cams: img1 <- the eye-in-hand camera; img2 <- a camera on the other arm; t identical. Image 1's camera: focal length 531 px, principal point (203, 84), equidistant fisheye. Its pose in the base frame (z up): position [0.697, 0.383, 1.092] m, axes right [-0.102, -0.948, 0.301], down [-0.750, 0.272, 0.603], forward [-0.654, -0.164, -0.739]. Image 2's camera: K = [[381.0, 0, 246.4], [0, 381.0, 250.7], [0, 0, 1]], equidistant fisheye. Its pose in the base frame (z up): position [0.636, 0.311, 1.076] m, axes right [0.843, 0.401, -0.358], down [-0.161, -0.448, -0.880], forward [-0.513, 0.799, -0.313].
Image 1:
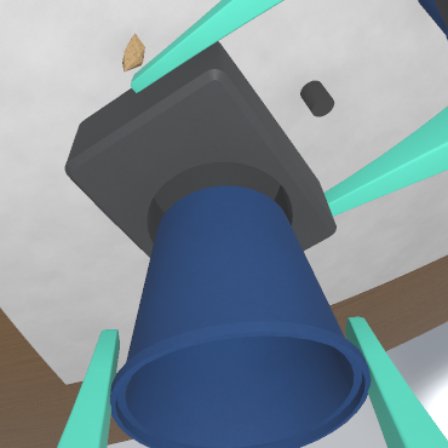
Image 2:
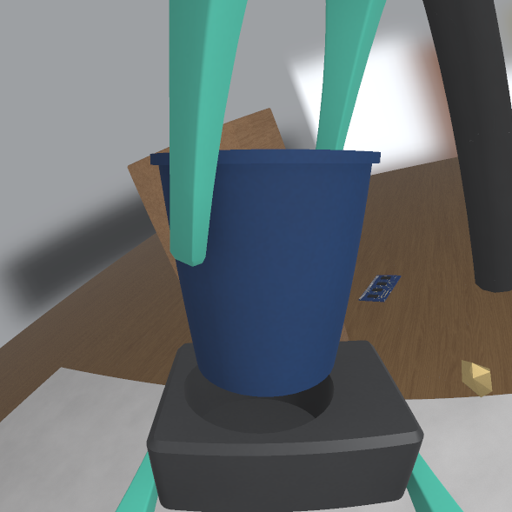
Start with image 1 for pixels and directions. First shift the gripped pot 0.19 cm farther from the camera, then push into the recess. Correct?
Yes. It's already straight, so go ahead.
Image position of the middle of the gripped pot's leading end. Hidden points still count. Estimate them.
(223, 239)
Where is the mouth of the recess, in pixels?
(220, 223)
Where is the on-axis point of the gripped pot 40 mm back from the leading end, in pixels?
(239, 386)
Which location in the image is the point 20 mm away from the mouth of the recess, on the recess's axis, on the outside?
(226, 281)
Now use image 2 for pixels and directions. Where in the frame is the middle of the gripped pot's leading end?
(265, 356)
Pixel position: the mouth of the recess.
(258, 383)
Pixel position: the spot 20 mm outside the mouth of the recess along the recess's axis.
(259, 308)
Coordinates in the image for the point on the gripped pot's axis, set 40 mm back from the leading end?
(265, 175)
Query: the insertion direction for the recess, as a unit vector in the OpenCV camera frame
[0.01, 0.97, 0.26]
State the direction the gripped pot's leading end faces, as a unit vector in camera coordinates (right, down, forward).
[0.02, 0.97, 0.26]
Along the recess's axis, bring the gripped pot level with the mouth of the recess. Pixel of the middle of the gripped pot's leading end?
(265, 386)
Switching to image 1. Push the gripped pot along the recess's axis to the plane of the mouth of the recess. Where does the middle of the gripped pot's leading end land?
(220, 217)
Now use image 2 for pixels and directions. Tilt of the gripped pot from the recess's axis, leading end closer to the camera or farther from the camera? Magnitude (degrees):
0 degrees
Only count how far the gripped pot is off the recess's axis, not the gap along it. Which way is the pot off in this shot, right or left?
It's off to the right.
